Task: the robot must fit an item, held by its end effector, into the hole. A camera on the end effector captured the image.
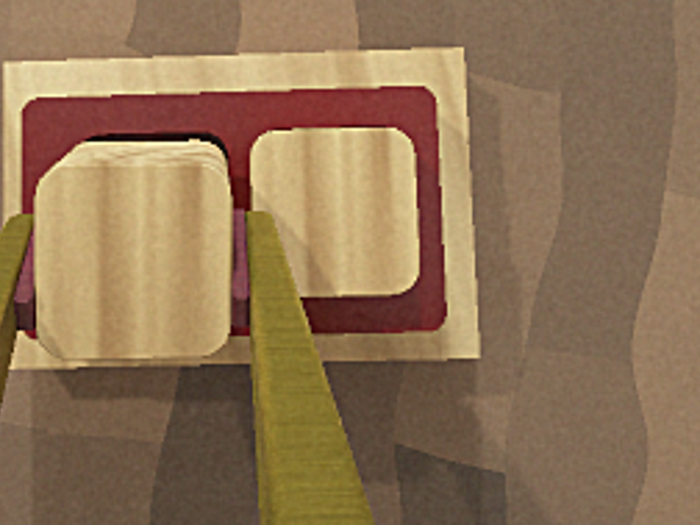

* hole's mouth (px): (152, 211)
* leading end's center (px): (146, 221)
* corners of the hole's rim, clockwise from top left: (73, 135), (228, 130), (232, 289), (74, 293)
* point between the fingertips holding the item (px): (142, 224)
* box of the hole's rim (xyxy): [73, 130, 232, 293]
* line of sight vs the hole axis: 9°

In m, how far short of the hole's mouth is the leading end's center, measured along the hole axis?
Can't tell exactly from nearly end-on: about 0.0080 to 0.0260 m. A look from the side would help.
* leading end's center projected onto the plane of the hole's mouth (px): (156, 216)
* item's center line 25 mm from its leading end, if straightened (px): (119, 234)

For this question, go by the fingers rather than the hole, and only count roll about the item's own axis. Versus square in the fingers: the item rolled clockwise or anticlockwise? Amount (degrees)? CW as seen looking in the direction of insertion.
0°

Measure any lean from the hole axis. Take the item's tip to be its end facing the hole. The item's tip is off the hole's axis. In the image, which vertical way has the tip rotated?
Up

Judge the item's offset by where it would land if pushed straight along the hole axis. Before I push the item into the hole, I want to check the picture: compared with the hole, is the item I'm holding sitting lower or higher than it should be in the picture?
lower

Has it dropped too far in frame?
Yes
